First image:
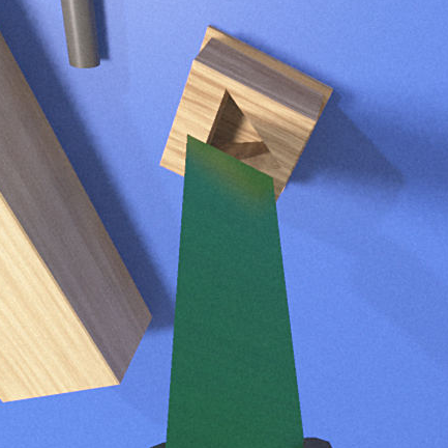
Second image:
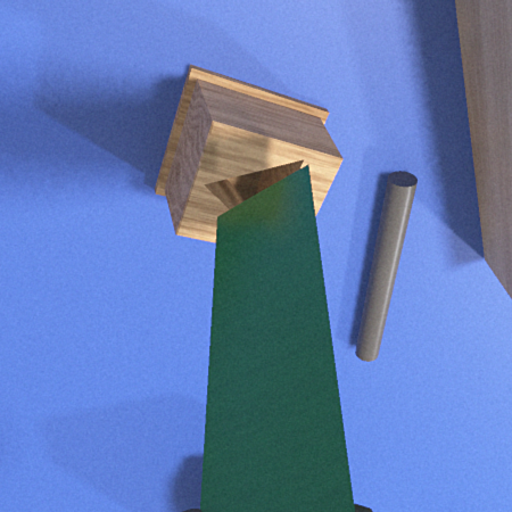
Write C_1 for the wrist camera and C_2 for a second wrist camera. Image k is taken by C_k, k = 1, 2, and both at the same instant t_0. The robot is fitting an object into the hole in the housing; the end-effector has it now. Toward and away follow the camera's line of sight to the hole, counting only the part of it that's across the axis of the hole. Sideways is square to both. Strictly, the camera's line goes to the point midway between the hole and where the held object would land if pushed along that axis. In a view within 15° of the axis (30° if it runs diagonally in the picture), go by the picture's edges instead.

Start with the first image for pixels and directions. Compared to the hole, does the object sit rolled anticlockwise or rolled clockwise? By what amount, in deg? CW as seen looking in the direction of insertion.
Anticlockwise, 23 degrees

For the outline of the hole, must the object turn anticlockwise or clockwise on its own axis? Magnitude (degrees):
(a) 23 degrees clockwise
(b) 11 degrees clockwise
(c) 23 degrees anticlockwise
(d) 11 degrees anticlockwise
a

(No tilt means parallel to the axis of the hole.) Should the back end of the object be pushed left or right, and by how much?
Left, 13°

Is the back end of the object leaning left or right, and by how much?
Right, 13°

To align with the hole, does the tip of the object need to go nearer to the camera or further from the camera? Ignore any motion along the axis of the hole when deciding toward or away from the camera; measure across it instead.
Nearer

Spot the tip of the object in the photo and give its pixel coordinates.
(218,178)

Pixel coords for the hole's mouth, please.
(234,145)

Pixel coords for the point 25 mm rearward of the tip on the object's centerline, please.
(218,232)

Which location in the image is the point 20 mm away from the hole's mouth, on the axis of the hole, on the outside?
(219,175)

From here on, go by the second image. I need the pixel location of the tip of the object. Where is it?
(277,215)

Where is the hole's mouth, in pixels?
(258,198)

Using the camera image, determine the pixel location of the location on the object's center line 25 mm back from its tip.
(281,273)

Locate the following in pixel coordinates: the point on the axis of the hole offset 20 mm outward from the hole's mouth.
(276,243)

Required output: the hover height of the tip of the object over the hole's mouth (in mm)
14 mm

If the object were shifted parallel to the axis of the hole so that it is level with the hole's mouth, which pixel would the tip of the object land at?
(264,184)

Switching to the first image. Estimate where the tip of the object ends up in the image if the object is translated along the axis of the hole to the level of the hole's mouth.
(228,157)

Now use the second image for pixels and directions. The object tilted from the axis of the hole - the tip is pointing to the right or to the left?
Right

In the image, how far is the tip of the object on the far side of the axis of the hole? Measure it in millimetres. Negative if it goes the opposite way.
-3

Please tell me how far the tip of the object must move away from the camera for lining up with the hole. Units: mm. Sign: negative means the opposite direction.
3
